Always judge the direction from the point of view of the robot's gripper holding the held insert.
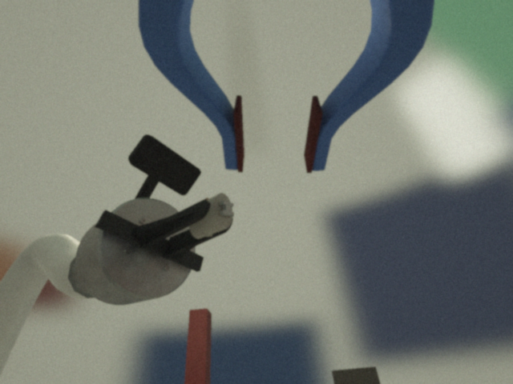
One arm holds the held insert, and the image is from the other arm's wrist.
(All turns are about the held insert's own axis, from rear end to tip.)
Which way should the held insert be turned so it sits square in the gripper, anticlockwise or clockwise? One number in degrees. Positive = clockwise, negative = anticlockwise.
-19.1
